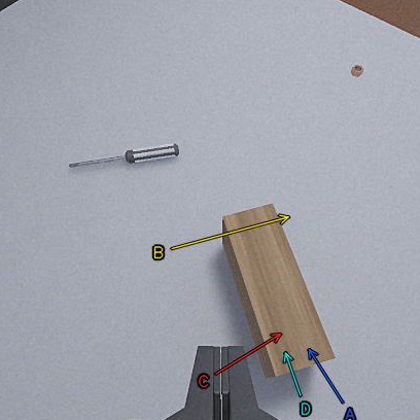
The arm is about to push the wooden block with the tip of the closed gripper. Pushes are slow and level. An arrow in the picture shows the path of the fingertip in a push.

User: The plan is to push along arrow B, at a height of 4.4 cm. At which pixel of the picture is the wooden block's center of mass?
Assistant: (269, 290)

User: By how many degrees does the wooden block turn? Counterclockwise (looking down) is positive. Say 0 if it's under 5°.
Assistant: -48
